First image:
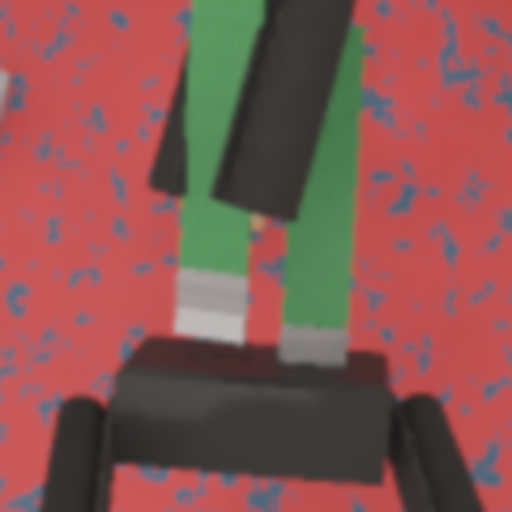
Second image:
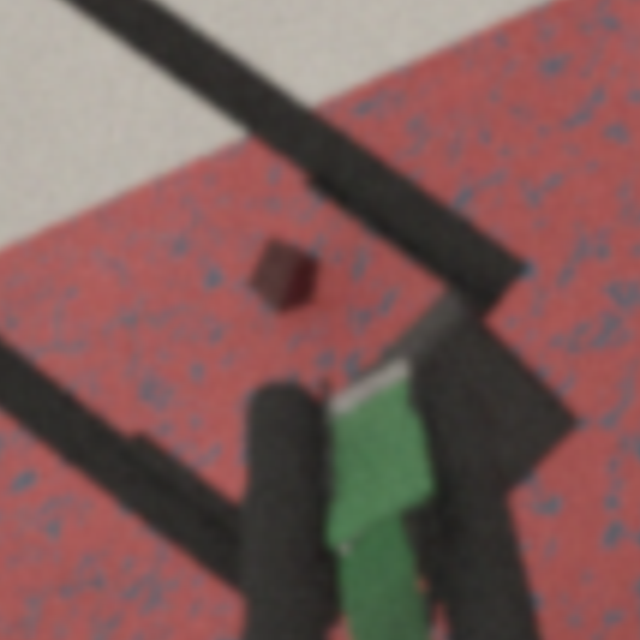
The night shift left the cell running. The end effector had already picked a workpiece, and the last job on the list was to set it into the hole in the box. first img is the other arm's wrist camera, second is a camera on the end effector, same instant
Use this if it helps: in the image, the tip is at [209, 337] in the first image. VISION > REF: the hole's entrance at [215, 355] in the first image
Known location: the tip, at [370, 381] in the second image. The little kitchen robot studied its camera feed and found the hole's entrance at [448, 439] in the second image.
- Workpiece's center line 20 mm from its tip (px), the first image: [216, 203]
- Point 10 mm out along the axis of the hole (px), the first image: [218, 295]
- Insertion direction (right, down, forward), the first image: [-0.05, 0.99, 0.16]
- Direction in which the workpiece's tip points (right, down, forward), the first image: [-0.05, 0.98, 0.21]
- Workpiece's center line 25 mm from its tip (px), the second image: [374, 429]
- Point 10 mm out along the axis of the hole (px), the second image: [457, 461]
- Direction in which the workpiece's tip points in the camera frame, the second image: [0.02, -0.10, 0.99]
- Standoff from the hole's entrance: 6.7 mm
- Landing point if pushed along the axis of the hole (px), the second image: [366, 369]
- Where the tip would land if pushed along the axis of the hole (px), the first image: [207, 380]
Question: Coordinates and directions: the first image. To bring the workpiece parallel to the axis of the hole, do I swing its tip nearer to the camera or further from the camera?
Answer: Nearer
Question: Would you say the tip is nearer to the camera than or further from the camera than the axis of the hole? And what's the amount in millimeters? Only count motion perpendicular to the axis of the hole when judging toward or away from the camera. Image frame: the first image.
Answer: 15.0 mm nearer
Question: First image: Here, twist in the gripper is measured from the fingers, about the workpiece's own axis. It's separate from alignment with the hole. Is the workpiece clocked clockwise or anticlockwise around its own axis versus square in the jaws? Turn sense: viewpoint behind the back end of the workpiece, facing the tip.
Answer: Anticlockwise
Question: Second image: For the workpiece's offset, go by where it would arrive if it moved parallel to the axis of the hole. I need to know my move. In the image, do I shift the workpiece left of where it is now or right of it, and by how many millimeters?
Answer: Right of it, 7.3 mm
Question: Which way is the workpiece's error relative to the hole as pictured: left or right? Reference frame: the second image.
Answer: Left
